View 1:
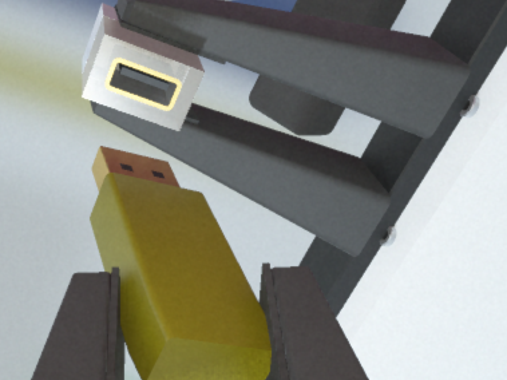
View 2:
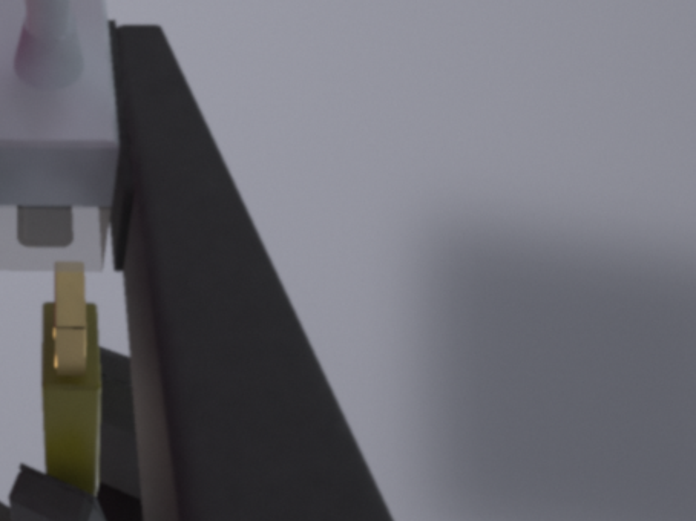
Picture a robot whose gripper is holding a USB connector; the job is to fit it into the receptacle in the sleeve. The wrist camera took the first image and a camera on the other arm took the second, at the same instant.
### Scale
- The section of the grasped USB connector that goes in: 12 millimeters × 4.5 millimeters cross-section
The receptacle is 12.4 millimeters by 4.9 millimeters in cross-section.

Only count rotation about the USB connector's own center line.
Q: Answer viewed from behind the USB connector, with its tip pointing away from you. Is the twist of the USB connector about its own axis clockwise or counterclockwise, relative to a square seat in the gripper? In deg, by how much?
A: 23.4° clockwise
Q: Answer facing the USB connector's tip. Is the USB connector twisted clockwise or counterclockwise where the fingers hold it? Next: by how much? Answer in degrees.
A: 23.4° counterclockwise
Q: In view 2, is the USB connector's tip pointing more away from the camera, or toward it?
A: toward
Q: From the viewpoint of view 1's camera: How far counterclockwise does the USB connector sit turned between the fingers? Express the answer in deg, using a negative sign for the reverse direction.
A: -23.4
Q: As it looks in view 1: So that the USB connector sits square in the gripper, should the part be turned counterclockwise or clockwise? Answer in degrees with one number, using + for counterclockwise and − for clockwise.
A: 23.4
